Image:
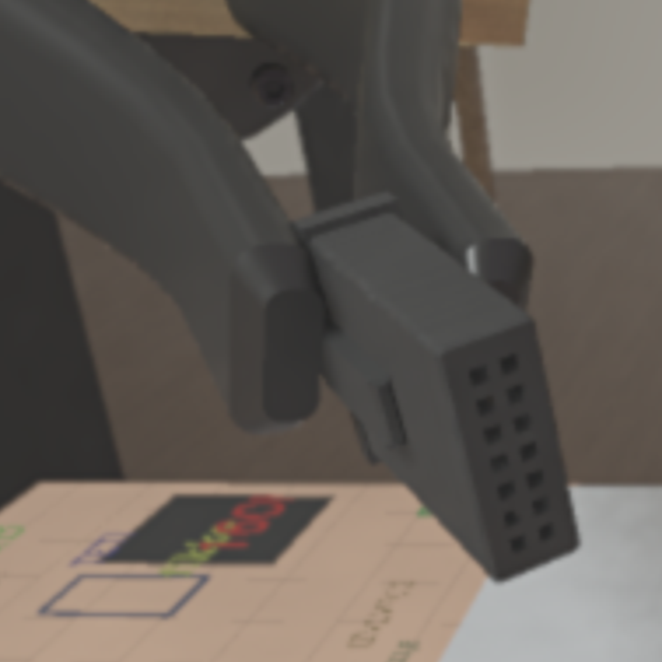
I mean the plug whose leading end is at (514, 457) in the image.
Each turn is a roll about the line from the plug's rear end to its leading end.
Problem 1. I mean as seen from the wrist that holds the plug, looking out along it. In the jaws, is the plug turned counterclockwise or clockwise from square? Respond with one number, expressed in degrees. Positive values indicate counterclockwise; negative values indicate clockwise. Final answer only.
-16

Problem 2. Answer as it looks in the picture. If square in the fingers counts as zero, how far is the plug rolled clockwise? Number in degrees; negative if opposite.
-16

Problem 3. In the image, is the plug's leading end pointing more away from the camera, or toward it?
toward
